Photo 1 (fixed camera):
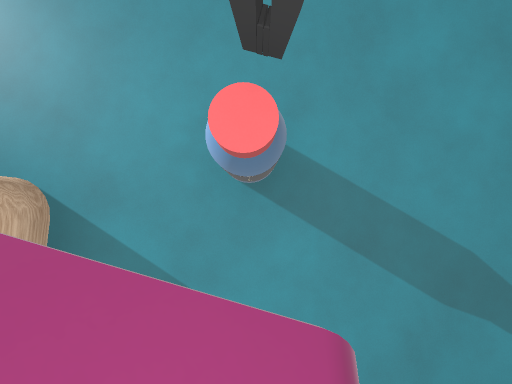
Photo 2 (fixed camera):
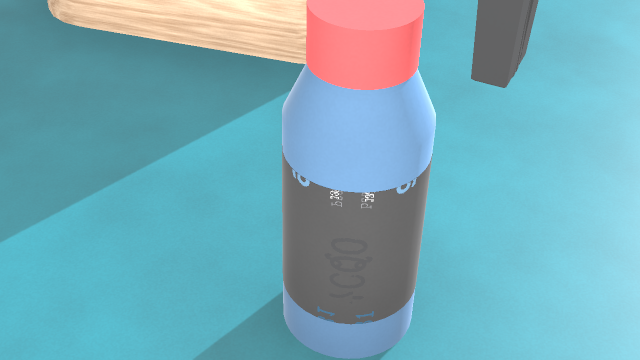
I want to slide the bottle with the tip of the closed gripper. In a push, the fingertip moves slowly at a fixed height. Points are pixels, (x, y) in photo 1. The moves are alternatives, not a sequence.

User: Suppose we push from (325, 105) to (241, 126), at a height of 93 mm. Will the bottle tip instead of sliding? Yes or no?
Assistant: Yes

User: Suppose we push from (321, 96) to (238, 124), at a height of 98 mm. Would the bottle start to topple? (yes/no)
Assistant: yes
